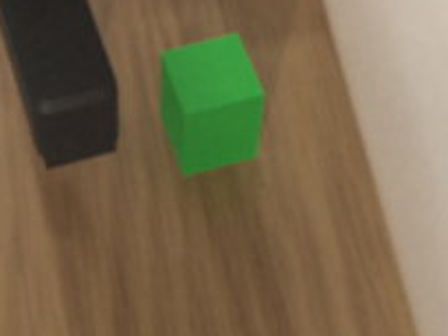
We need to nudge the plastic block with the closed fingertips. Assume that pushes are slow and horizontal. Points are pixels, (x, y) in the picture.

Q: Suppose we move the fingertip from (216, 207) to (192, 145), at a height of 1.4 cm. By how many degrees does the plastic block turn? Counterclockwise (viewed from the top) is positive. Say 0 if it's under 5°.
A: -20
